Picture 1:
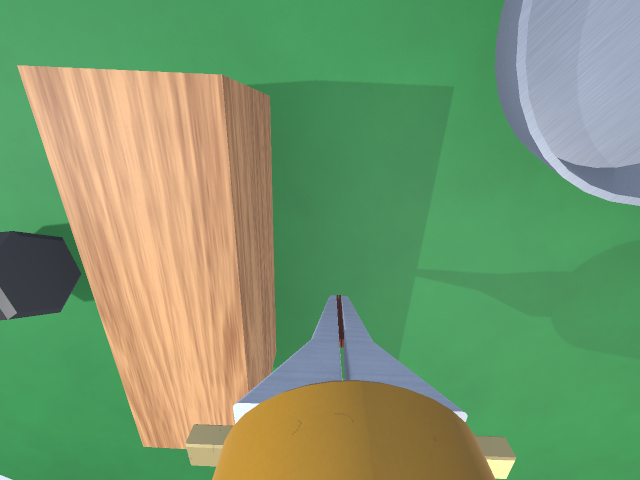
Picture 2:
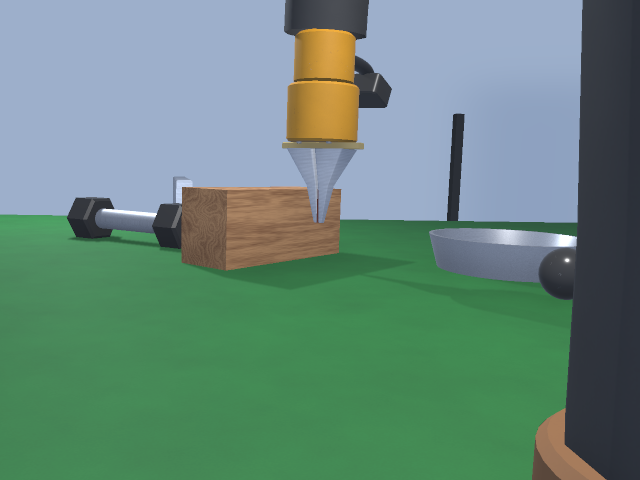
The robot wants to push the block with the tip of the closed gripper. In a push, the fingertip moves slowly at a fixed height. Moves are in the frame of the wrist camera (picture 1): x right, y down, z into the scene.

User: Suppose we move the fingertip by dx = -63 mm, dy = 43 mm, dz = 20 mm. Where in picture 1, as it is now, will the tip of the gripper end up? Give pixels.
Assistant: [228, 364]

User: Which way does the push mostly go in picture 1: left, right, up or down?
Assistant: left

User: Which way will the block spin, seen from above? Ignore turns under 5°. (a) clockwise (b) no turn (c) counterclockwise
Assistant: a

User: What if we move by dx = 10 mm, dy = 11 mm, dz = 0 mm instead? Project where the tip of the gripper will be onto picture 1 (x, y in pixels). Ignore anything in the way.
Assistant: [356, 319]

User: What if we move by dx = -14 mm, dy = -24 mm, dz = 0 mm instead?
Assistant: [312, 251]

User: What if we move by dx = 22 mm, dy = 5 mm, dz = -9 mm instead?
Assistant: [385, 312]

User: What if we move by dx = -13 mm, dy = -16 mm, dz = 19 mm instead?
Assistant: [314, 264]

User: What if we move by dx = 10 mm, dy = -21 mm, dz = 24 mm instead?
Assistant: [352, 255]

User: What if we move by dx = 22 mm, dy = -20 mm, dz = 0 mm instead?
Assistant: [381, 260]

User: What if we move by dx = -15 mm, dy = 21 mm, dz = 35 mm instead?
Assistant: [311, 319]
